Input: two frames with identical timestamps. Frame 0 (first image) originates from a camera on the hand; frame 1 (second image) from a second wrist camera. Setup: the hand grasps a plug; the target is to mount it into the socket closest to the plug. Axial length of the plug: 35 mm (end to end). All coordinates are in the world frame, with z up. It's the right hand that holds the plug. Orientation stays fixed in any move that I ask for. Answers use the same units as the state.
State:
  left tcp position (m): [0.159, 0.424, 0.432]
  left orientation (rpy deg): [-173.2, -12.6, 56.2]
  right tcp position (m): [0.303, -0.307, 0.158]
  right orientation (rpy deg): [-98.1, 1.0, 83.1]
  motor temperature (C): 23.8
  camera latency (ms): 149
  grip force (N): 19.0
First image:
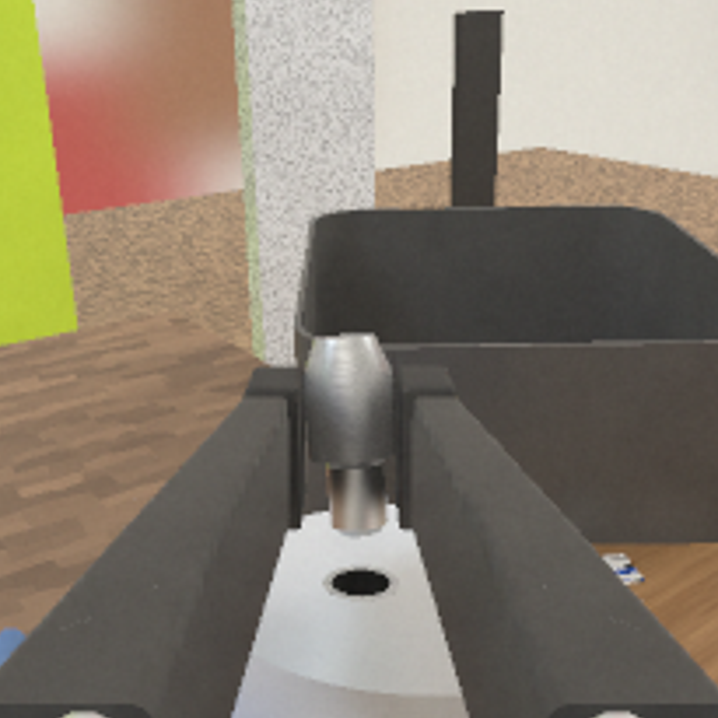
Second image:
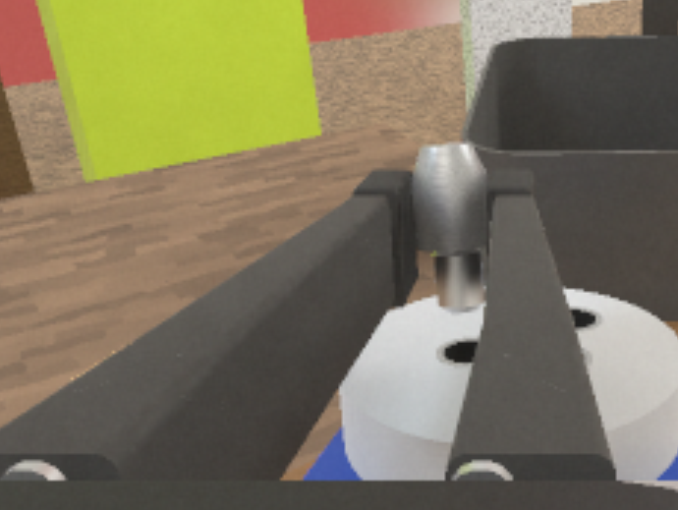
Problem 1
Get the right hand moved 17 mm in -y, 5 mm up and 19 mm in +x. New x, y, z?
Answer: [0.322, -0.324, 0.163]

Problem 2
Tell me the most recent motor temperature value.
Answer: 23.8 C
